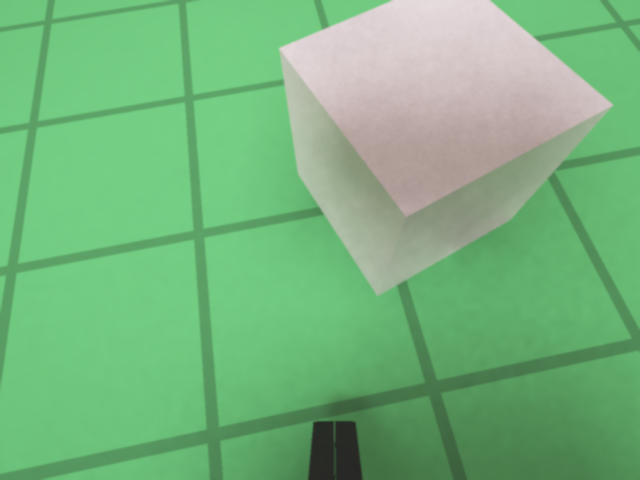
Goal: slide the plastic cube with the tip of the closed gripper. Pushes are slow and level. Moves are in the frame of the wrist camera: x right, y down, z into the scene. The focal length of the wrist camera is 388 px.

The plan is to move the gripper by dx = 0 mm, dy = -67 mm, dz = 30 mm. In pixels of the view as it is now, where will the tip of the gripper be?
(331, 159)

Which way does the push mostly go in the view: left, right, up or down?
up

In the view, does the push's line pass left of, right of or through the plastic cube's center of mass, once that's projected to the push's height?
Left of it

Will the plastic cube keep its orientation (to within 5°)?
No
